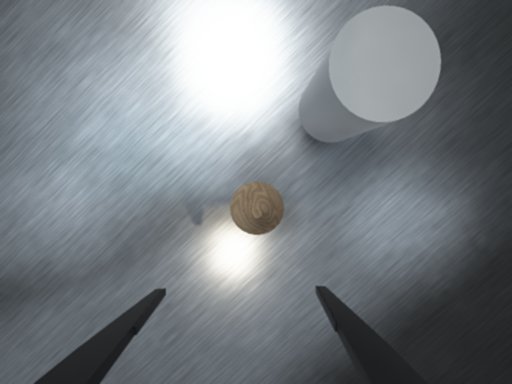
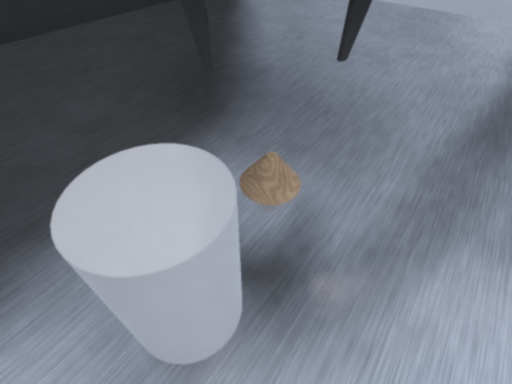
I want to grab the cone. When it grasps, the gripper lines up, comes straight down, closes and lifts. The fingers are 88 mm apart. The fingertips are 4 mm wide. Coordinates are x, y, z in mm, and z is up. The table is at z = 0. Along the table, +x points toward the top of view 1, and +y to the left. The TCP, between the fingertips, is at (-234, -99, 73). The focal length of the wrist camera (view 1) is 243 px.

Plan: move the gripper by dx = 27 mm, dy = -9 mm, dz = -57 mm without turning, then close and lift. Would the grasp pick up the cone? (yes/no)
no

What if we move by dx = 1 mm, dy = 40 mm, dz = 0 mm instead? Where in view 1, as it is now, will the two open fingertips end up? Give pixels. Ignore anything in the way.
(97, 289) and (246, 286)

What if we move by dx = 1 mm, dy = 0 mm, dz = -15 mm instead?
(174, 278) and (309, 276)

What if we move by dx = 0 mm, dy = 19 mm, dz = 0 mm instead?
(133, 291) and (282, 288)

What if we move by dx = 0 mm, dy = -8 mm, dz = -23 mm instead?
(189, 275) and (318, 272)

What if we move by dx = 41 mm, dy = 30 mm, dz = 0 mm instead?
(111, 222) and (264, 219)

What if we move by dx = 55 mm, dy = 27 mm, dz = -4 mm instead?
(119, 197) and (269, 194)
